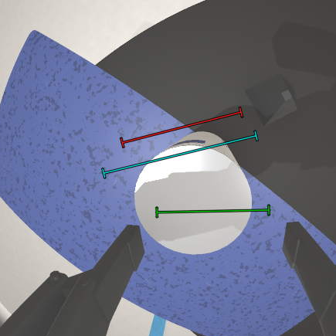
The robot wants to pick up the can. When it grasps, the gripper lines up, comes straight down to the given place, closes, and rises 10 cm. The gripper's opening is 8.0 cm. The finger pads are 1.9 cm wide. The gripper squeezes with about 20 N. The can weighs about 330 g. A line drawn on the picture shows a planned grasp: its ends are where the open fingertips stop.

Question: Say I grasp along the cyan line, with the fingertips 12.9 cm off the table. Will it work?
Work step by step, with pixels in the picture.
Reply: Open fingertips: [103, 173] and [256, 135]
Way in: clear.
Between the pads: nothing. They close 0.7 cm short of it.
Answer: No.
